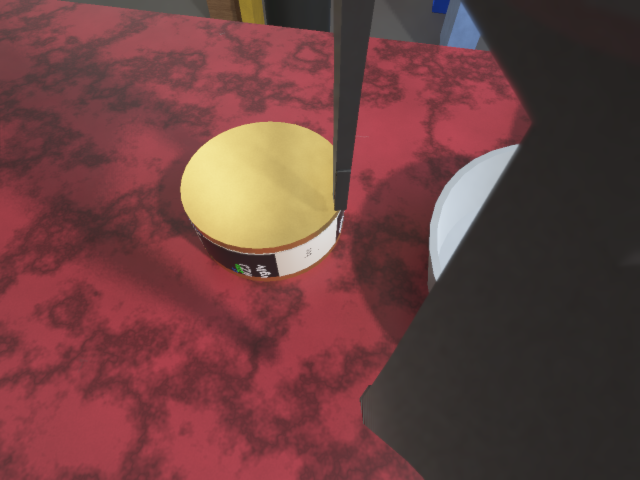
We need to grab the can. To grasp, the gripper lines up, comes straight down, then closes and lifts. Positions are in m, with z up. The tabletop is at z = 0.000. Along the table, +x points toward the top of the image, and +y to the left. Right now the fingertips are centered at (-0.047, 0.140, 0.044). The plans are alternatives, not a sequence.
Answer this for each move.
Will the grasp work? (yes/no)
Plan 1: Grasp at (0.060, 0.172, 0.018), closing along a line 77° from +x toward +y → no
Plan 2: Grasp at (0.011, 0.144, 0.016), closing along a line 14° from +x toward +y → no
